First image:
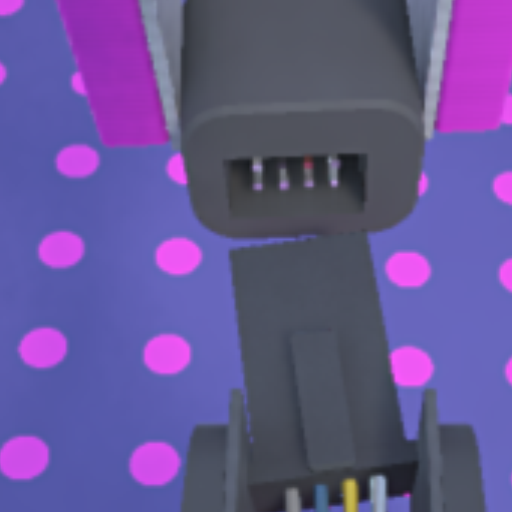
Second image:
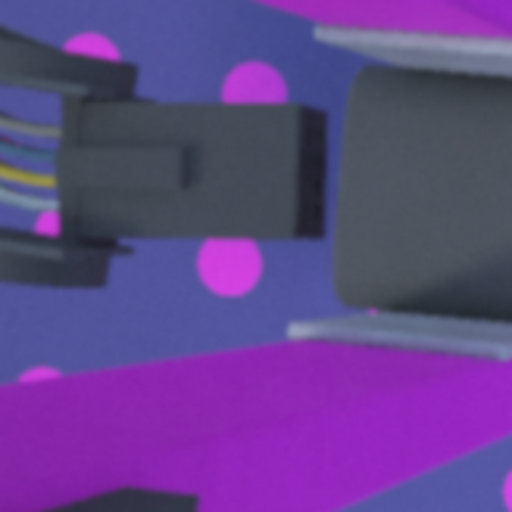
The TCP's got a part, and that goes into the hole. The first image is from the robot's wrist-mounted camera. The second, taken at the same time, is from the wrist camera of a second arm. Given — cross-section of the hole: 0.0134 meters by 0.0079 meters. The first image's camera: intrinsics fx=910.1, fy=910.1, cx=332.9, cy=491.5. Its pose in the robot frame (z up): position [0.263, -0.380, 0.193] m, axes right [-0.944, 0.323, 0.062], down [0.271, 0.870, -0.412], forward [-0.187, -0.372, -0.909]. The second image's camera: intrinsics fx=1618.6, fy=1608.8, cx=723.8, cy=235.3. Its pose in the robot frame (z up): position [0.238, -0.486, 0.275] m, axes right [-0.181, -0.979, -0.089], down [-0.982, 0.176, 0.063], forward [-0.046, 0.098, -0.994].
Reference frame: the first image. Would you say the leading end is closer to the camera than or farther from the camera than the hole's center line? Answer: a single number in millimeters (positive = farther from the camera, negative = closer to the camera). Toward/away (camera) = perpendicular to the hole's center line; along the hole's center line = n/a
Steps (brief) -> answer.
The first image: leading end at (300, 261), hole at (296, 187)
The second image: leading end at (313, 173), hole at (368, 178)
Let g be the gap along the axis, d the offset away from the first image's camera, and s the offset to the right in the first image
s ≈ -0.1 mm
In the first image it looks 6.8 mm out along the axis: 0.72 g + 0.69 d = 6.8
In the second image it looks 5.2 mm out along the axis: 0.96 g - 0.28 d = 5.2
Solving: g = 6.4 mm, d = 3.2 mm
Answer: 3.2
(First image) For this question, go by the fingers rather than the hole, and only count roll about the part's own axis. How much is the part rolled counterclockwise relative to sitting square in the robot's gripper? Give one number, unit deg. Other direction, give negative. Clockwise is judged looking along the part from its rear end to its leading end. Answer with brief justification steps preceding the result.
Across its leading end, its midline runs from (233, 270) to (366, 252)
Square in the fingers, that would run from (233, 269) to (366, 253)
So it's rolled about 2° counterclockwise
Answer: 2
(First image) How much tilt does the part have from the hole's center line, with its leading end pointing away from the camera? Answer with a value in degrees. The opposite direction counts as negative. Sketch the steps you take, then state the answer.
If it were straight, the part would be seen about 51° from end-on
It's seen about 54° from end-on
Its rear end leans 54 - 51 = 3° farther from the camera, so its leading end points closer to the camera
Answer: -3
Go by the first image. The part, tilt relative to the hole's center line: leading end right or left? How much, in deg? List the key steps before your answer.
Leading end at (300, 261)
20 mm back along its center line: (328, 448)
If it were straight, that would be at (310, 444)
The difference has a component of 17.8 px right
At about 11.34 px/mm, that's 17.8 / 11.34 = 1.6 mm
Its rear end leans asin(1.6 / 20) = 5° that way, so its leading end points left
Answer: Left, 5°
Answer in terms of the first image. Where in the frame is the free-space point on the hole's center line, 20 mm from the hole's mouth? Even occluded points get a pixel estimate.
(306, 362)
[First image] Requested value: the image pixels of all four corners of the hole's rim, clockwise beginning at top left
(222, 159), (367, 152), (364, 212), (231, 219)
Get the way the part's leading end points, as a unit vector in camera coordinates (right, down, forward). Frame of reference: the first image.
[-0.14, -0.92, 0.36]
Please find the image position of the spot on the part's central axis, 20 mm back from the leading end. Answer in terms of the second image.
(119, 171)
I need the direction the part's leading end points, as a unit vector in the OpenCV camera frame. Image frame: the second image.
[0.99, 0.01, -0.13]
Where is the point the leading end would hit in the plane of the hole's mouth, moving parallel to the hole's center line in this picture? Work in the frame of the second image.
(378, 178)
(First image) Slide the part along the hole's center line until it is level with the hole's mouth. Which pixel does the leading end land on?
(297, 210)
